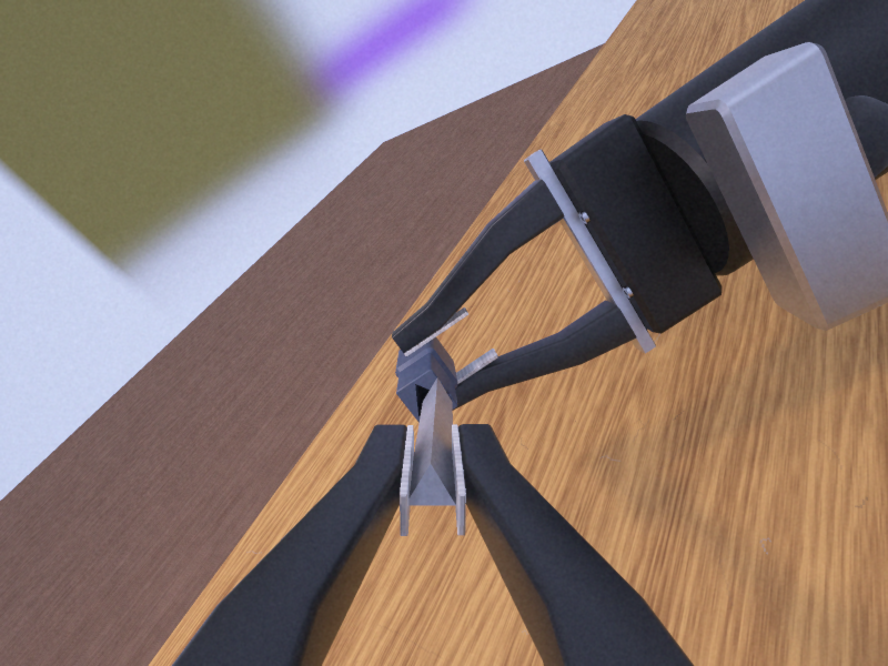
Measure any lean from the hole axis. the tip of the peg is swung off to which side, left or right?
right

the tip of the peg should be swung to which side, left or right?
left

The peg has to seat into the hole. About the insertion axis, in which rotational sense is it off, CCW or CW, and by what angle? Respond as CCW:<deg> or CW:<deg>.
CW:34.9

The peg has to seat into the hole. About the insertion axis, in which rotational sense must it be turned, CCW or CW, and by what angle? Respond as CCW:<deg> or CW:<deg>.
CCW:34.9

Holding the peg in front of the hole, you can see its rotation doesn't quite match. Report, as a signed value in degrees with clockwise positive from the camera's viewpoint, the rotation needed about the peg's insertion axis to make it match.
-34.9 degrees

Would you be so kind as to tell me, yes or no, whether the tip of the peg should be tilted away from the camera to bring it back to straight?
No

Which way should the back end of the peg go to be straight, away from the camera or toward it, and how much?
Away from the camera, 7.4 degrees.

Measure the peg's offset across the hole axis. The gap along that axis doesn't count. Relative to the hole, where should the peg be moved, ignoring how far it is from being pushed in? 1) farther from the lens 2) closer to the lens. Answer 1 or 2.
1

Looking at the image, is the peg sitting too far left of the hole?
No

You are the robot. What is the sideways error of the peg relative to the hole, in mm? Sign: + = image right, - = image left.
+3.6 mm

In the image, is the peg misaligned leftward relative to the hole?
No
